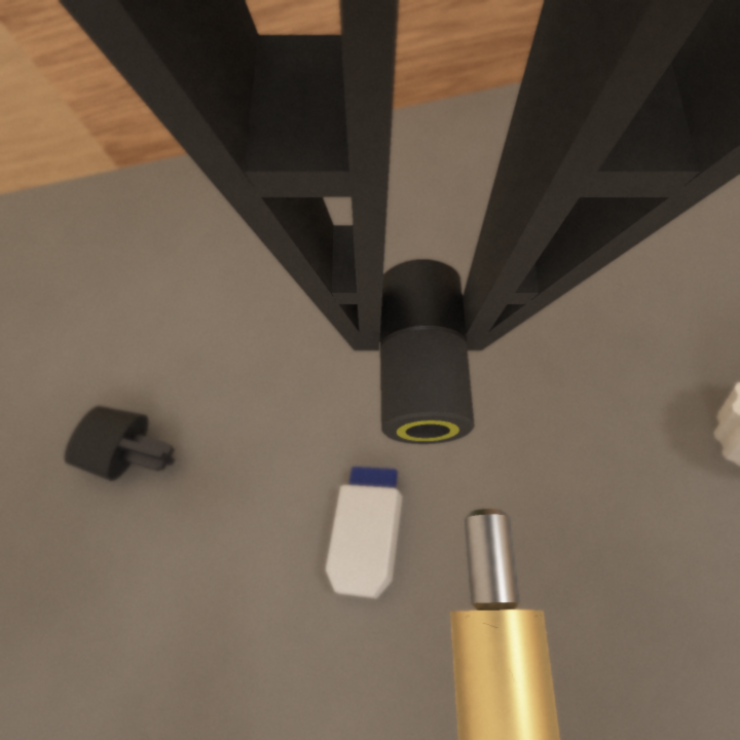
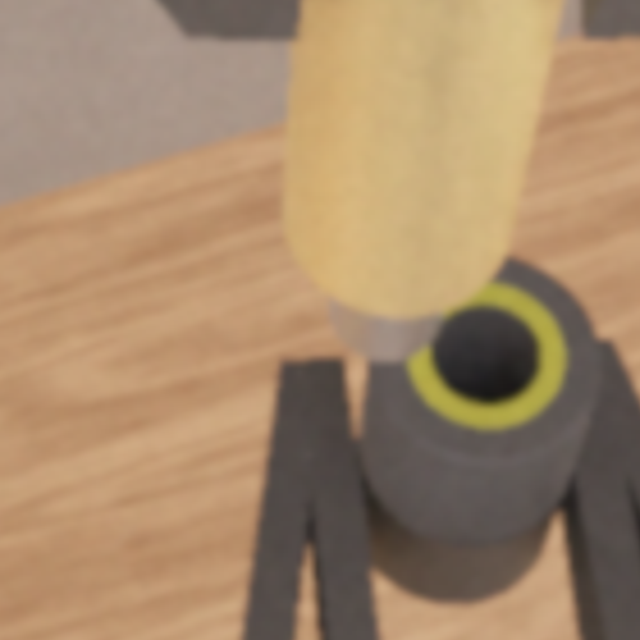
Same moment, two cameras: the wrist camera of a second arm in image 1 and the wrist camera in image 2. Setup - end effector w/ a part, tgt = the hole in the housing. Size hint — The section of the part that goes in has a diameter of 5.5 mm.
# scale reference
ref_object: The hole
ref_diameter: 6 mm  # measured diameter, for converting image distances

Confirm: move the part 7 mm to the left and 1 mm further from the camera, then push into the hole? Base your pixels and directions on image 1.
Yes. It's already straight, so go ahead.
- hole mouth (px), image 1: [427, 431]
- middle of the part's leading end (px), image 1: [486, 511]
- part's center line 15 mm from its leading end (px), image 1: [499, 651]
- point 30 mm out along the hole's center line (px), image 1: [441, 691]
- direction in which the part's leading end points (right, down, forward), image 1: [-0.01, -0.90, 0.43]
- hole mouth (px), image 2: [485, 354]
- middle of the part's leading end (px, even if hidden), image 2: [384, 316]
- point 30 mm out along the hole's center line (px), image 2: [550, 68]
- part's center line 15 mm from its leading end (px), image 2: [403, 171]
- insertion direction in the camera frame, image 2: [0.00, 0.50, 0.87]
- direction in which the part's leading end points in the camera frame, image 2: [0.00, 0.50, 0.87]
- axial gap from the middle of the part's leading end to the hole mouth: 11 mm
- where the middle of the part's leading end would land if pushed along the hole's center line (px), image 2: [372, 404]
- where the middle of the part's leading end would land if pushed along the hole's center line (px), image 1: [477, 424]
